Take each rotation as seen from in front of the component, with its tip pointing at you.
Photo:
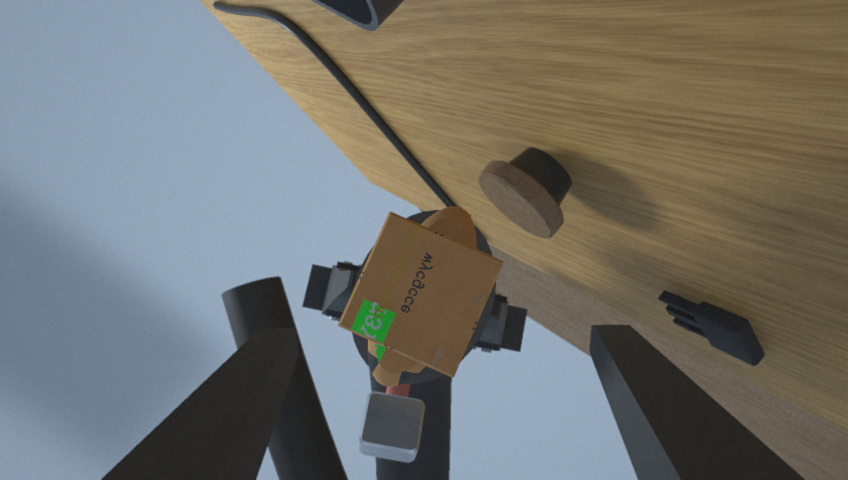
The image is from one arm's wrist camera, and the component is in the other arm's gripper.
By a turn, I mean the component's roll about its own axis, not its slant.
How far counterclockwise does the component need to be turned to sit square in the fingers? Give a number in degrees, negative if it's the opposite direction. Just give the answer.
12
